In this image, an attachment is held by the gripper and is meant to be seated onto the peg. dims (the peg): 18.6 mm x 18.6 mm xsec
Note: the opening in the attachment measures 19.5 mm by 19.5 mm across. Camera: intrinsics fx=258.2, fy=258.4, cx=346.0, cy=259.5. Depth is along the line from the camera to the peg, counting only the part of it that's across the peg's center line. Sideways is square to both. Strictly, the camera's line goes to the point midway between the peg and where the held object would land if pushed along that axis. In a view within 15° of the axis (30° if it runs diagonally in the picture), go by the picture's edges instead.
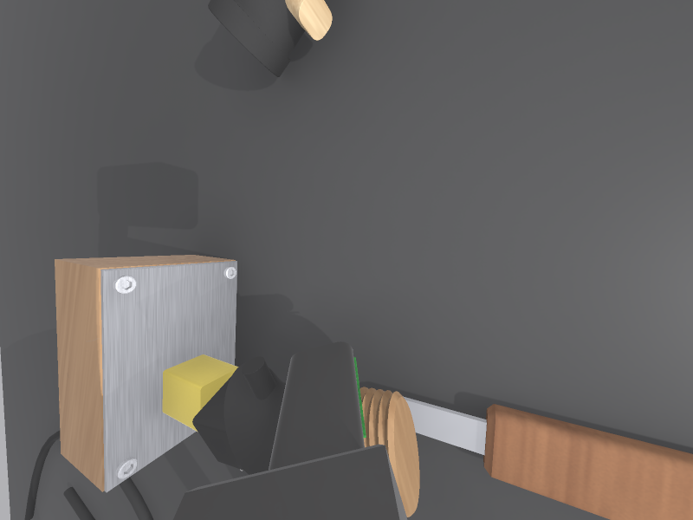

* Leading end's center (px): (229, 413)
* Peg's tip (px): (221, 398)
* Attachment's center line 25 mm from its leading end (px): (280, 425)
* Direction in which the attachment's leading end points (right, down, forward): [-0.90, 0.09, 0.42]
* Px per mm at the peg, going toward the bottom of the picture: 3.0
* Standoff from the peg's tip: 0.67 cm
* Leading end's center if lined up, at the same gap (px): (233, 403)
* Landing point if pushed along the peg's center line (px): (217, 407)
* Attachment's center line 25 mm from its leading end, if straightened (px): (280, 437)

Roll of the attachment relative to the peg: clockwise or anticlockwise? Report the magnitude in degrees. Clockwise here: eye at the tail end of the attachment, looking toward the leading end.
22 deg anticlockwise

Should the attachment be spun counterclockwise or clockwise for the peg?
Clockwise

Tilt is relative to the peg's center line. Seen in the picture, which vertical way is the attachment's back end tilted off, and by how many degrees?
Up, 7°

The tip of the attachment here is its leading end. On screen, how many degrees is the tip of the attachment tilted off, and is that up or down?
7°, down

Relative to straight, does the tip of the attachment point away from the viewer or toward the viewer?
away

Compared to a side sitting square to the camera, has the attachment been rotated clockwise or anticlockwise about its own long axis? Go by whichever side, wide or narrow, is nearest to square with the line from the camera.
Clockwise
